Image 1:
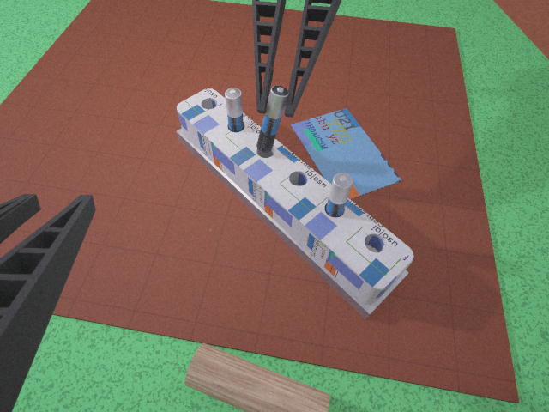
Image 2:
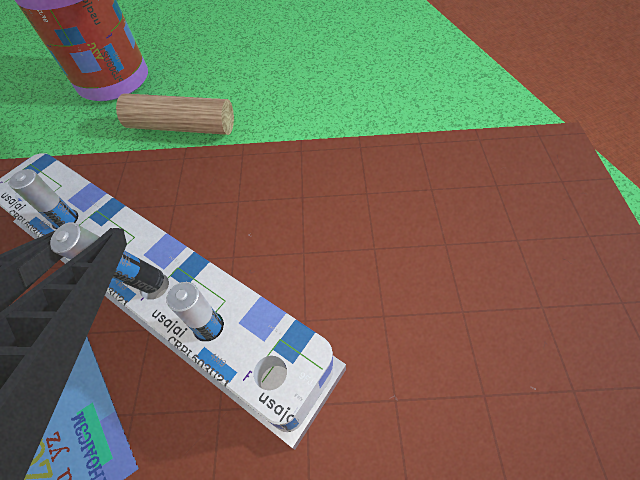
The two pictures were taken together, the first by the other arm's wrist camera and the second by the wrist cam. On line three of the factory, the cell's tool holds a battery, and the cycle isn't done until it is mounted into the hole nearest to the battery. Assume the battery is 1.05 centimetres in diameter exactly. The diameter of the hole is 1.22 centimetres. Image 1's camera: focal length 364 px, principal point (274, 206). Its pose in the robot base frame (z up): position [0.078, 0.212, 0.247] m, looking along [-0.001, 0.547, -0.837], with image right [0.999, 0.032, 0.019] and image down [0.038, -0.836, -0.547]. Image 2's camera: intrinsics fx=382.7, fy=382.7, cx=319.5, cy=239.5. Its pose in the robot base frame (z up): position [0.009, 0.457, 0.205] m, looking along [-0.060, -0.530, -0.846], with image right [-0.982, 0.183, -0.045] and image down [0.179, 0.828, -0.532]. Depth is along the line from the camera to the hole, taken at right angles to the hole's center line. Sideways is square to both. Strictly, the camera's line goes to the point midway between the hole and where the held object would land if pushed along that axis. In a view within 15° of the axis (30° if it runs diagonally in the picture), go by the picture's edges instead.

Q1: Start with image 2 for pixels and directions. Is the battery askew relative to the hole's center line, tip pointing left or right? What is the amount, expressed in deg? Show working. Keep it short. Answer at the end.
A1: Tip at (152, 281)
30 mm back along its center line: (98, 254)
If it were straight, that would be at (116, 242)
The difference has a component of 21.5 px left
At about 3.22 px/mm, that's 21.5 / 3.22 = 6.7 mm
Its top leans asin(6.7 / 30) = 13° that way, so its tip points right
Answer: right, 13 degrees
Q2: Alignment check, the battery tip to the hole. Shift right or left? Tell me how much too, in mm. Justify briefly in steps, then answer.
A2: Tip at (152, 281), hole at (154, 286)
Gap along the axis ≈ 3.9 mm
Pushed straight in, it lands at (156, 285)
Its miss has a component of 2.2 px right
Scale that way ≈ 2.59 px/mm
Offset = 2.2 / 2.59 = 0.8 mm
Answer: left, 0.8 mm
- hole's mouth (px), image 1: (265, 151)
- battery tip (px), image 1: (264, 147)
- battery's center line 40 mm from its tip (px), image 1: (278, 96)
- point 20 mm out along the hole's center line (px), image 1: (265, 129)
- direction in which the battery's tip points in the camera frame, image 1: [-0.23, 0.61, 0.76]
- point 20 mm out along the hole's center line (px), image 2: (132, 262)
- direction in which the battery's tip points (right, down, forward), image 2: [0.23, 0.40, 0.89]
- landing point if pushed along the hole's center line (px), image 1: (264, 151)
